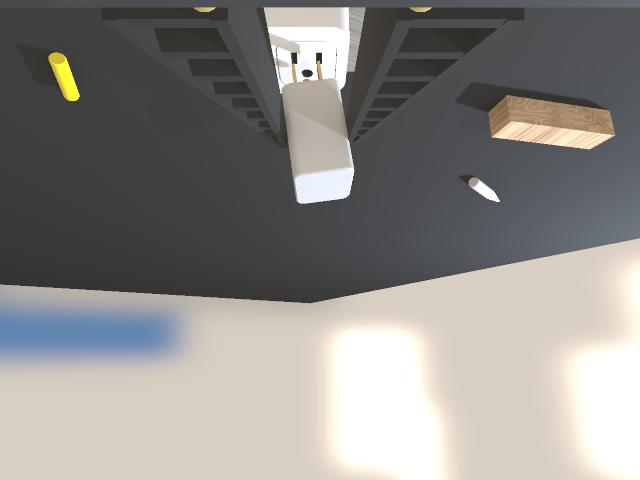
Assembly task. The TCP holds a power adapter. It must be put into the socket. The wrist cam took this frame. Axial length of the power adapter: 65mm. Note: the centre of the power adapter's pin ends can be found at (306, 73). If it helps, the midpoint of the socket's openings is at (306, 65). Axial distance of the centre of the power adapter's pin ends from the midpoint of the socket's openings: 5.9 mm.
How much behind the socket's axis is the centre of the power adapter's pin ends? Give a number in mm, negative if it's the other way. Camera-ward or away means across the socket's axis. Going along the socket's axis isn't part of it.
-1.3
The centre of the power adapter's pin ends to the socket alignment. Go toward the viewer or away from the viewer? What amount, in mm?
1.3 mm away
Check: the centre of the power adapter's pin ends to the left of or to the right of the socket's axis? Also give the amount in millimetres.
0.4 mm left
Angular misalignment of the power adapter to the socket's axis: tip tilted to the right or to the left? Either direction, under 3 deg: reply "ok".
Left
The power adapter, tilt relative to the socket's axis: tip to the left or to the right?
Left
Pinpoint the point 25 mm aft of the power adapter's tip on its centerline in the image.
(312, 115)
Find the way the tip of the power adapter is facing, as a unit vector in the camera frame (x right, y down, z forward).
[-0.14, -0.96, 0.25]
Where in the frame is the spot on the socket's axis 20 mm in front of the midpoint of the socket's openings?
(306, 98)
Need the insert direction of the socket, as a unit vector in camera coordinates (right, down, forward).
[0.00, -0.97, 0.26]
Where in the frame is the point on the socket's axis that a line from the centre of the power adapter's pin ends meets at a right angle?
(306, 75)
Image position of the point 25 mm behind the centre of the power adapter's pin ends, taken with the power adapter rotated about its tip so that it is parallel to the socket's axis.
(305, 115)
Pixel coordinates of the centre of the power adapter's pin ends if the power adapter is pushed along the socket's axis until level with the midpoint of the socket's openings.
(306, 63)
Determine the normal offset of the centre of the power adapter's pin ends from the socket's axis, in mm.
1.3
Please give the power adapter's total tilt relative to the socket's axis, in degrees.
8
